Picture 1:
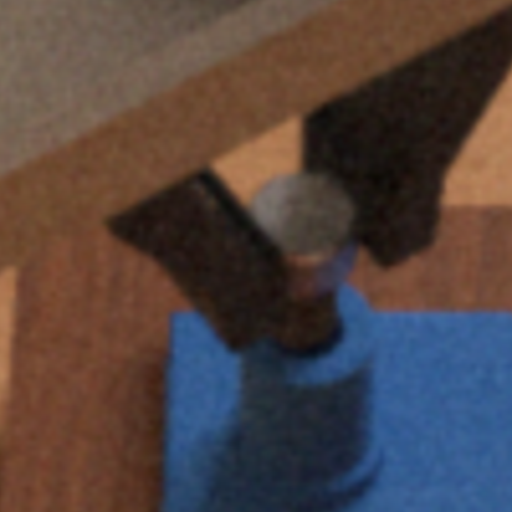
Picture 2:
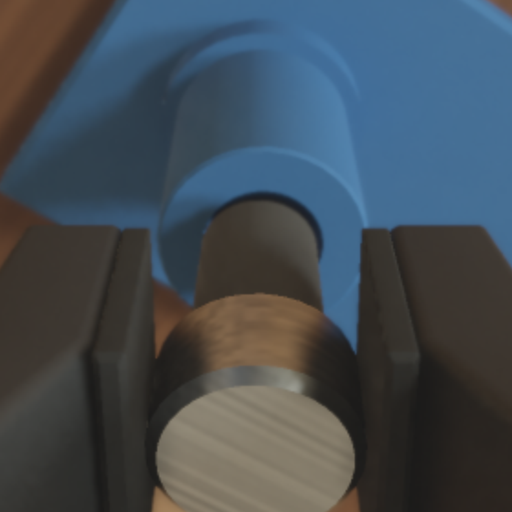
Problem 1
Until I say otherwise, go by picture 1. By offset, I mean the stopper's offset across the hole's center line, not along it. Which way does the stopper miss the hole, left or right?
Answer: left
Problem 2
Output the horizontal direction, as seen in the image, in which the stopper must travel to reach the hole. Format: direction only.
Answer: right
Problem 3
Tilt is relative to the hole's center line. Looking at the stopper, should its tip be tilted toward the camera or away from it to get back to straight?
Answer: toward
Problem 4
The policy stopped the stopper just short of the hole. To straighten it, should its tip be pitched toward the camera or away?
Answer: Its tip should be pitched toward the camera.
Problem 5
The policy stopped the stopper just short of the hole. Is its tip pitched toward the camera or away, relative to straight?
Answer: Its tip is pitched away from the camera.
